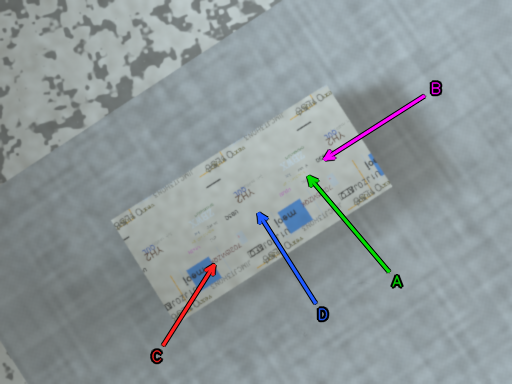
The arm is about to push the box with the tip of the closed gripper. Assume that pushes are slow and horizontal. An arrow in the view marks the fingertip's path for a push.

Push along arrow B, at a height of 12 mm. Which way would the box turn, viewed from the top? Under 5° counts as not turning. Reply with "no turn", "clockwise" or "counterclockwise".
no turn
